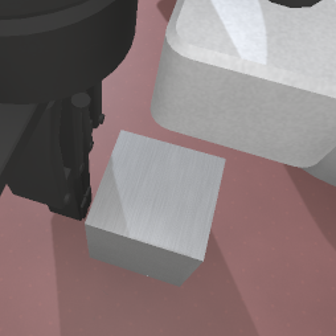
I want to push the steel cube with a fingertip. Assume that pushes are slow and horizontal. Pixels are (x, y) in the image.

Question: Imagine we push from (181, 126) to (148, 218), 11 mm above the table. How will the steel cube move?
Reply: It slides along with almost no turn.
